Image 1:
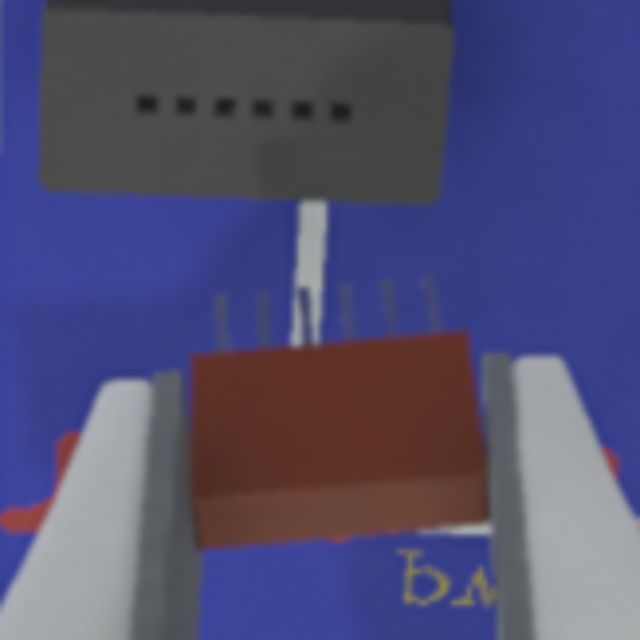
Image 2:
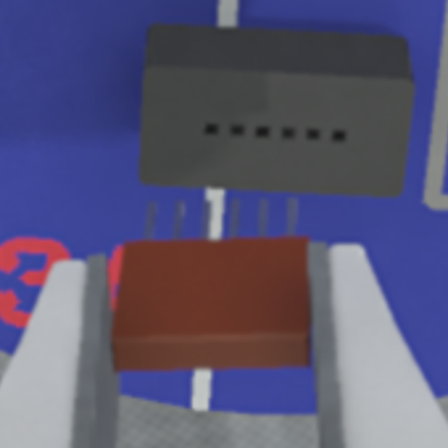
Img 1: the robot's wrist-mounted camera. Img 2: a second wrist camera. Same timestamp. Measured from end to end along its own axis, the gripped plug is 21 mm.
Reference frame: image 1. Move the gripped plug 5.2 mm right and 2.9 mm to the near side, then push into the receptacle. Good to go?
Not yet. That move goes the wrong way. Swing the gripped plug's back end 2 deg left, pivoting on its tip. Turn it 7 deg clockwise, as seen from its back end. Shift the gripped plug 5.2 mm left and 2.9 mm to the near side. Then slide it straight in.
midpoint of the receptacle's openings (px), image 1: (244, 109)
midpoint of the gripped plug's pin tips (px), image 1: (325, 289)
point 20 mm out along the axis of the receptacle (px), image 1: (238, 291)
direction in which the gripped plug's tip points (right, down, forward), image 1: [-0.07, -0.39, 0.92]
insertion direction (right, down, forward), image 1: [-0.04, -0.39, 0.92]
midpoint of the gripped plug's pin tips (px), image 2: (221, 203)
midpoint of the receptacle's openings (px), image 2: (275, 133)
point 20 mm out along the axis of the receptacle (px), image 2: (279, 259)
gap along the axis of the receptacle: 15.7 mm
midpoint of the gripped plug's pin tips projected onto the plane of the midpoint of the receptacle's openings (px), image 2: (223, 107)
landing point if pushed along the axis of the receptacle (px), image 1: (323, 147)
